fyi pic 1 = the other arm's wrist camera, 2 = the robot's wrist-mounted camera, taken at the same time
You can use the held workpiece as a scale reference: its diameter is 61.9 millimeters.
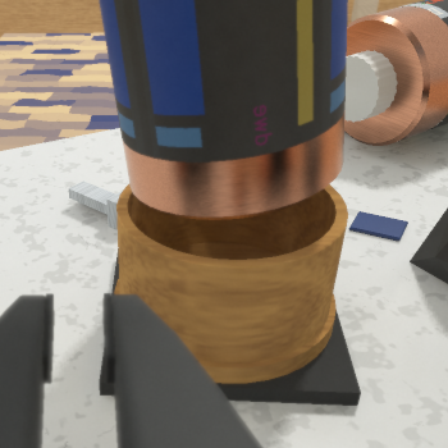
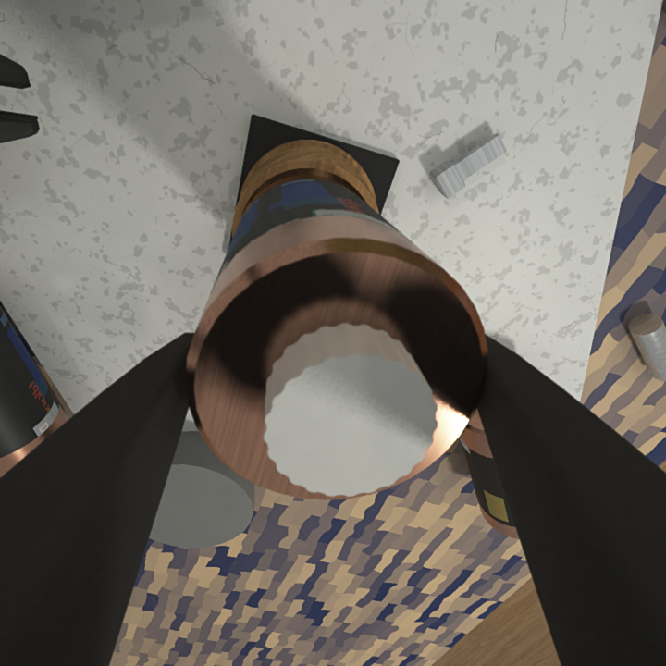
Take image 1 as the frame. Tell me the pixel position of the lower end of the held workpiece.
(232, 173)
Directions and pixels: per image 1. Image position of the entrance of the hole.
(228, 203)
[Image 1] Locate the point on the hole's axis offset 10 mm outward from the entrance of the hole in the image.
(231, 174)
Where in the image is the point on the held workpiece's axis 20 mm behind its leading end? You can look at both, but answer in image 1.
(227, 108)
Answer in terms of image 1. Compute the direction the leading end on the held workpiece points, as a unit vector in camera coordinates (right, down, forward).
[0.19, 0.82, 0.54]
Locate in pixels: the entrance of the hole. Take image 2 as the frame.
(307, 238)
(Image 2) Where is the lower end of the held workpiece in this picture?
(307, 247)
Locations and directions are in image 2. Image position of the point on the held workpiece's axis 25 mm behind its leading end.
(311, 263)
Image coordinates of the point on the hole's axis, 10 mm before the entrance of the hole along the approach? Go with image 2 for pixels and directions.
(307, 246)
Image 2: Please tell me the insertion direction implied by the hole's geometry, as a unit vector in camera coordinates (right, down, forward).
[-0.04, -0.53, 0.85]
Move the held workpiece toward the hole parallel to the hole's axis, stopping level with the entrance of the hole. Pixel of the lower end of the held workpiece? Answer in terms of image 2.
(307, 239)
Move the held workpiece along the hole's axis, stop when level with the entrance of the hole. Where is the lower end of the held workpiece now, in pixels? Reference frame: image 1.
(230, 203)
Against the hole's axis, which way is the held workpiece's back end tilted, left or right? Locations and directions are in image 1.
left
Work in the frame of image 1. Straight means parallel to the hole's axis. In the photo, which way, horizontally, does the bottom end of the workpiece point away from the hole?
Right
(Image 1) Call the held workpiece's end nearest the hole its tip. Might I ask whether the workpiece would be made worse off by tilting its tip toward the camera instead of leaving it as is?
Yes
